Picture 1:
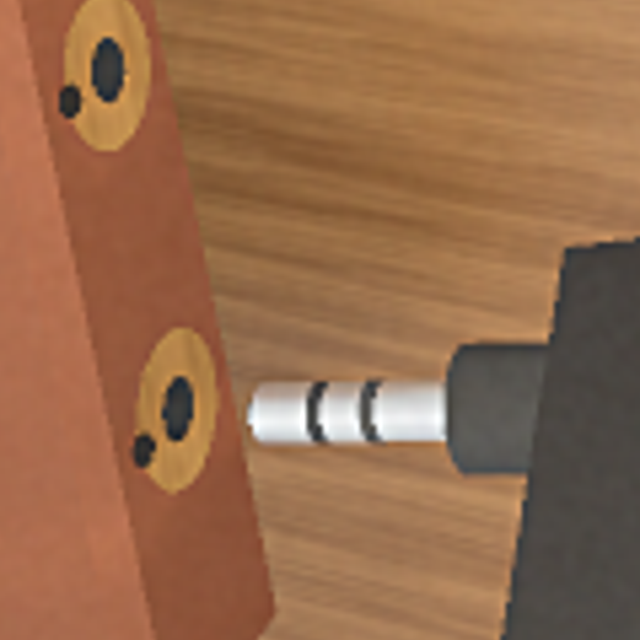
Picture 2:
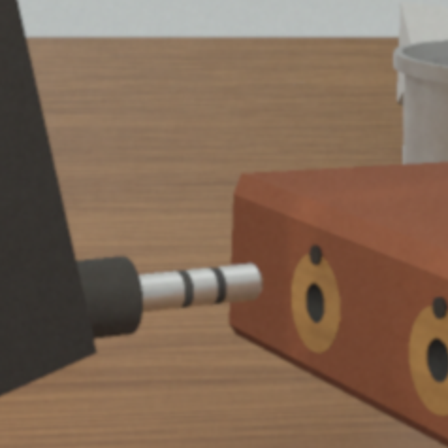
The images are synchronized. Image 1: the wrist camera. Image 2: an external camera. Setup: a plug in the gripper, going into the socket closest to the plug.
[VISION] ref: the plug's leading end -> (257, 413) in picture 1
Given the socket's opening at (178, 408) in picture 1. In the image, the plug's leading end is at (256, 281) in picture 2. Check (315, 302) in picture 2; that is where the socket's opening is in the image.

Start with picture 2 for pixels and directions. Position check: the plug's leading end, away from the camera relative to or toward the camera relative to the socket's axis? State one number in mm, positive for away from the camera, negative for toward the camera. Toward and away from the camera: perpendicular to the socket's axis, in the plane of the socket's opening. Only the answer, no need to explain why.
-2.4
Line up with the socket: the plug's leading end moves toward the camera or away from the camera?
away
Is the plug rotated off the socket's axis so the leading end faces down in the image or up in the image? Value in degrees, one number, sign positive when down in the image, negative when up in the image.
-1
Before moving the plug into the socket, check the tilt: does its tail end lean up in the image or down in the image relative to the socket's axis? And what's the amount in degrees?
1° down
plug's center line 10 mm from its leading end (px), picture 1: (406, 410)
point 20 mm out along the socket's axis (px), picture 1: (468, 417)
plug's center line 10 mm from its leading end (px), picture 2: (163, 291)
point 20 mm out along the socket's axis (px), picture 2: (130, 318)
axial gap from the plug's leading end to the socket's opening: 7.5 mm
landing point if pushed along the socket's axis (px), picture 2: (324, 276)
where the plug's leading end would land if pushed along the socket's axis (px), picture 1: (149, 410)
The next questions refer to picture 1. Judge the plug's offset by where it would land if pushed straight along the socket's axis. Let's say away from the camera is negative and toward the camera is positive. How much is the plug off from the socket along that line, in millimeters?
+3.5 mm
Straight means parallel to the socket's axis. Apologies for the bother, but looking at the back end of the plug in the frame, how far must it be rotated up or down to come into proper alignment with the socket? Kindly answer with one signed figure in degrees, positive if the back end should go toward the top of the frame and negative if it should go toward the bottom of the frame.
-2°
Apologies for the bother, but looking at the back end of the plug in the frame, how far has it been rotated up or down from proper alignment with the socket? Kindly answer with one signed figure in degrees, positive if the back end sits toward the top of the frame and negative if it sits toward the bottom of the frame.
+2°
